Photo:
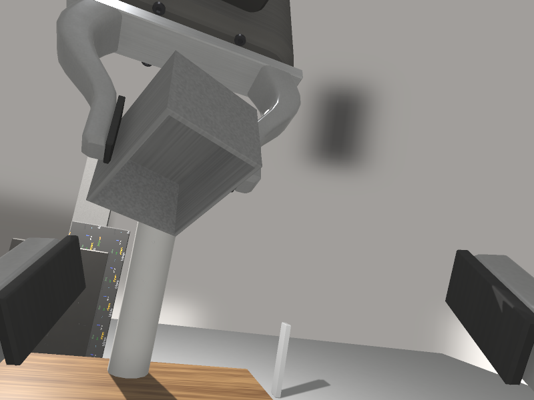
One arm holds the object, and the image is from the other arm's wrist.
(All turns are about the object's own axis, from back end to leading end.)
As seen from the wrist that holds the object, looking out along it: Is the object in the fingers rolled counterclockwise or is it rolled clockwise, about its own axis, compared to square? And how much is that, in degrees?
Counterclockwise, 20 deg

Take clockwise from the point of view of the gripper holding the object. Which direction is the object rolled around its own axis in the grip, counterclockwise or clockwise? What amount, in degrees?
Counterclockwise, 20 deg

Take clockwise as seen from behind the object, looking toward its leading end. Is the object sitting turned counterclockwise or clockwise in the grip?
Counterclockwise

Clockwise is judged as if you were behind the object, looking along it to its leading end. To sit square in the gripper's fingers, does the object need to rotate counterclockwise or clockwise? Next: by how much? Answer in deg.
Clockwise, 20 deg
